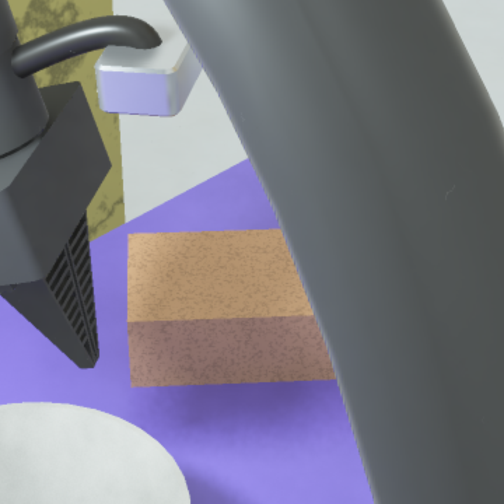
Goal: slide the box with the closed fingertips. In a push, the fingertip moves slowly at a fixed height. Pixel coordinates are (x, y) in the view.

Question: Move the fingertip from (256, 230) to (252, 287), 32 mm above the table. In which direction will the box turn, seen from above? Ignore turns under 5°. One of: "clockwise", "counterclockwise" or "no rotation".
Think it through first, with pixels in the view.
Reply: In the view, it goes mostly down.
The center of mass is at (251, 304). Projected to the push's height, it's at (251, 295).
The push's line passes through the center of mass.
Pushing down, through the center of mass, slides it with almost no turn.
Answer: no rotation
